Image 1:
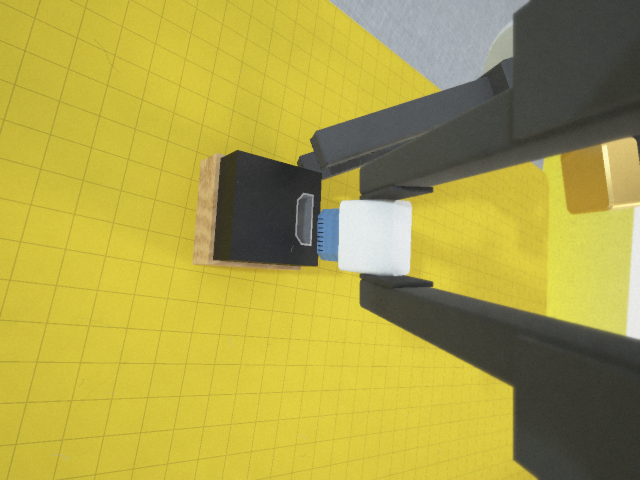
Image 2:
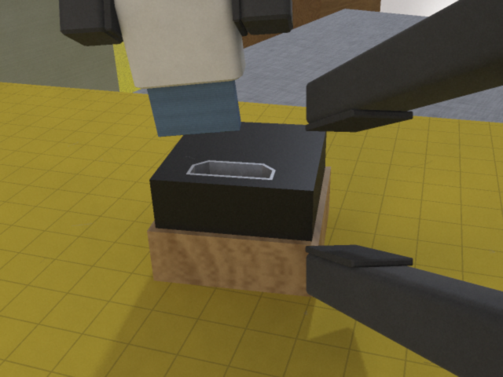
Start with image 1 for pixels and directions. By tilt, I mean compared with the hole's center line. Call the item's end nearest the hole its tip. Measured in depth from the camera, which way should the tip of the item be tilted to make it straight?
Away from the camera
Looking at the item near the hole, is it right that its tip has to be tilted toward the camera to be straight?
No
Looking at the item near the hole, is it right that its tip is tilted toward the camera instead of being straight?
Yes
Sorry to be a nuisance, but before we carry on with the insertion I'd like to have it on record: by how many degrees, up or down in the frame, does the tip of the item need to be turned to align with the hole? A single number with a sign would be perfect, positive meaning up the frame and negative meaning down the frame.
-5.8°
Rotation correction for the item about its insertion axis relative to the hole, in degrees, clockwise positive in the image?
+6.1
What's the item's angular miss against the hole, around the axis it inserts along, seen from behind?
6.1 degrees counterclockwise
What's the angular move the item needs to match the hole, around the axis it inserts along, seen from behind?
6.1 degrees clockwise
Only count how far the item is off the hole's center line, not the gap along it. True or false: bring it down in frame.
False
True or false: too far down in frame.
True
